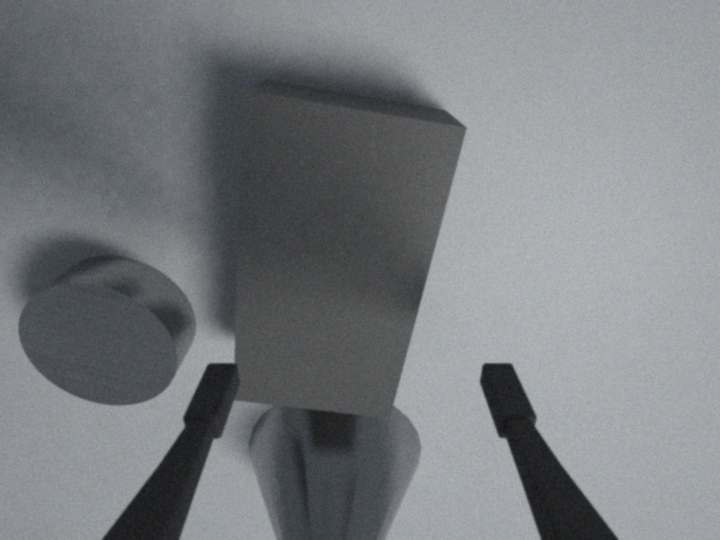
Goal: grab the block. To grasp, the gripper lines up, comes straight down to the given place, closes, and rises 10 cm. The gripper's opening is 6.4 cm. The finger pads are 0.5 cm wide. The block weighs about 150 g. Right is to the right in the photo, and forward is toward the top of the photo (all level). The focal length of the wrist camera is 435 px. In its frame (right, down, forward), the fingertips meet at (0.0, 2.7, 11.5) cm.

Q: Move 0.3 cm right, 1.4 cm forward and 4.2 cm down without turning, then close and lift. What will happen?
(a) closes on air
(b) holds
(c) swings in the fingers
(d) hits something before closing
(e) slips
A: d

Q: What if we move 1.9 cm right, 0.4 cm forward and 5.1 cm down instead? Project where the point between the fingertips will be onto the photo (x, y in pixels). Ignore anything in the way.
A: (411, 269)

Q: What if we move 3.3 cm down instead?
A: (359, 306)

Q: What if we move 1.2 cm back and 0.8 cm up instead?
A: (359, 429)
